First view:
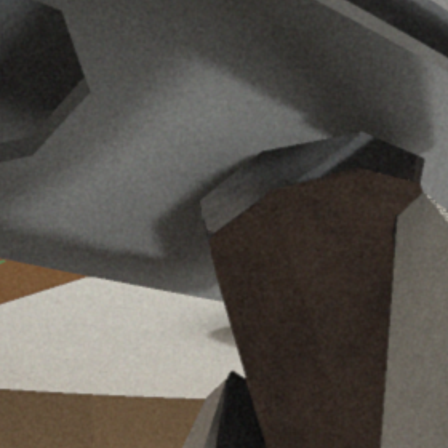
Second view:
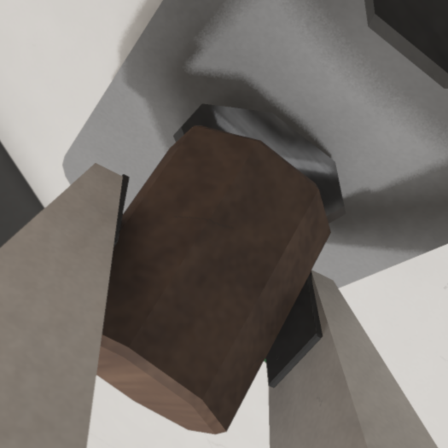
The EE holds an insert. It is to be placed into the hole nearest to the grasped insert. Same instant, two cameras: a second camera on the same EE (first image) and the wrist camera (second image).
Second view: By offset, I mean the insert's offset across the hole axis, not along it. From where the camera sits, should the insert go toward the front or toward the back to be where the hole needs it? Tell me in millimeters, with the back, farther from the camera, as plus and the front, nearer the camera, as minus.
+1 mm
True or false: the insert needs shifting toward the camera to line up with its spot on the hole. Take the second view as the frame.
False
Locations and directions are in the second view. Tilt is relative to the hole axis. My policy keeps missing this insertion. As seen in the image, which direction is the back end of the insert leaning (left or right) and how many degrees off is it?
Left, 2 degrees
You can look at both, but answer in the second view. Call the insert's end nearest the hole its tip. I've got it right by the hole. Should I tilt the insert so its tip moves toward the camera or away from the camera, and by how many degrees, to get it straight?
Tip away from the camera, 7°
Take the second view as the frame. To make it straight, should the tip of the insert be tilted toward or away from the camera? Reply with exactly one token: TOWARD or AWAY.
AWAY
